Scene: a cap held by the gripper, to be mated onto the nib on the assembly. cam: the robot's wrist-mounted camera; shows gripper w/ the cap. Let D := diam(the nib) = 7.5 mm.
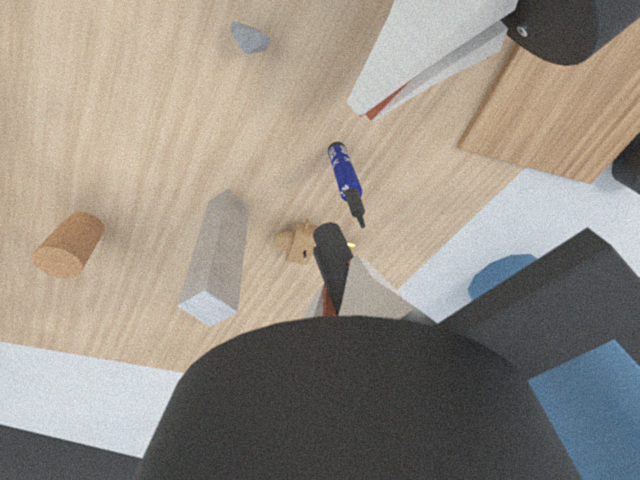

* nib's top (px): (363, 226)
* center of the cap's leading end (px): (326, 232)
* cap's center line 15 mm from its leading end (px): (337, 258)
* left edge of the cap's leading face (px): (312, 237)
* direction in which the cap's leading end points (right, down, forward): [-0.30, -0.72, 0.62]
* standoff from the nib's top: 1.7 mm
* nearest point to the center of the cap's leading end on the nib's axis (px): (363, 228)
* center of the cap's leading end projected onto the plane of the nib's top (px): (325, 229)
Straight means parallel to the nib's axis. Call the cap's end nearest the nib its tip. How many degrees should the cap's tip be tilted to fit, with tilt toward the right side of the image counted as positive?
9°
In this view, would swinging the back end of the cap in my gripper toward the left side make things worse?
No
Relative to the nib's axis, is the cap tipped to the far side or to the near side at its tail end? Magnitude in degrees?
12 deg to the far side
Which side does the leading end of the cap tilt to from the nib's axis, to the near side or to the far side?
near side
